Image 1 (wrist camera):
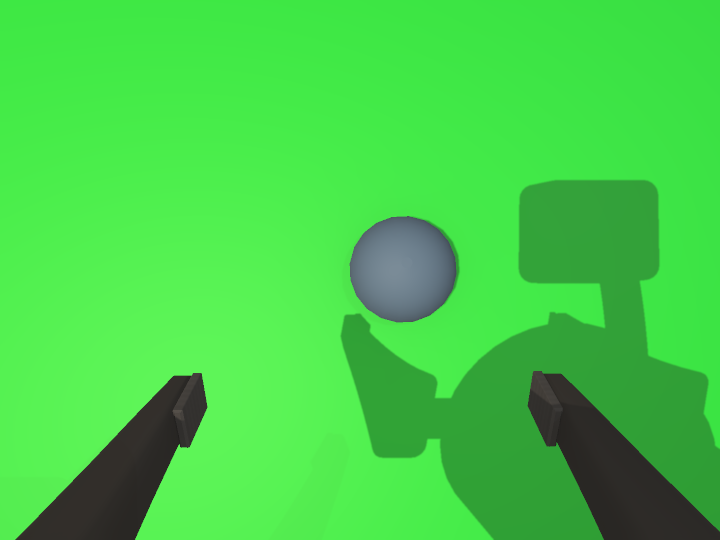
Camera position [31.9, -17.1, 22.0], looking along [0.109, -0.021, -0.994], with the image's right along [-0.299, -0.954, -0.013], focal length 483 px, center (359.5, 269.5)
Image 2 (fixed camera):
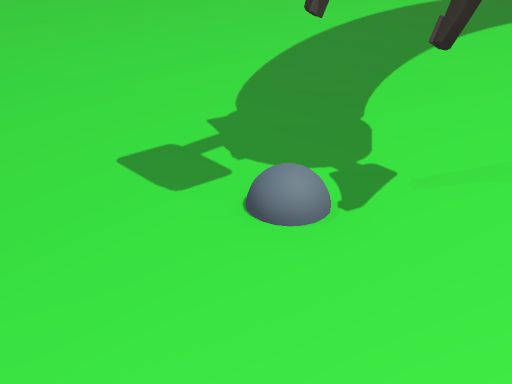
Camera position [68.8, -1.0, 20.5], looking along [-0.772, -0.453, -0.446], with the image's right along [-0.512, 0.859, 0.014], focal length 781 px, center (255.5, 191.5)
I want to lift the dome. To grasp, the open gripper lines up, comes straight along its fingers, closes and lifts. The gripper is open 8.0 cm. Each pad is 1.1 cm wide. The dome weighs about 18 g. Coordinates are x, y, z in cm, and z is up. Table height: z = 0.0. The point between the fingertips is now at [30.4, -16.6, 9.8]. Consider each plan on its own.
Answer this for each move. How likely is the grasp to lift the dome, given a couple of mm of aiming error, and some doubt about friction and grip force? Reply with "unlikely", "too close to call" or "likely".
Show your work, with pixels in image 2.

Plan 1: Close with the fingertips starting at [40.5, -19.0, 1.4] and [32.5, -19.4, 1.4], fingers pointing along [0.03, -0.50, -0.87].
Open fingertips: [231, 236] and [300, 176]
Their height above the table: 1.4 cm
Way in: a finger hits the dome at [313, 172].
Answer: unlikely

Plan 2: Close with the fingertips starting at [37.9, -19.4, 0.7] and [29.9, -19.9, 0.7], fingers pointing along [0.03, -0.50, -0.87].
Open fingertips: [250, 223] and [312, 168]
Their height above the table: 0.7 cm
Way in: clear.
The fingers overlap it by 1.9 cm from their tips.
Width at the pads: 4.6 cm
Once gripped, the pads press on it about 15° from head-on.
Weight: about 18 g
Center of mass: [288, 191]
The pads can hold that.
Answer: likely
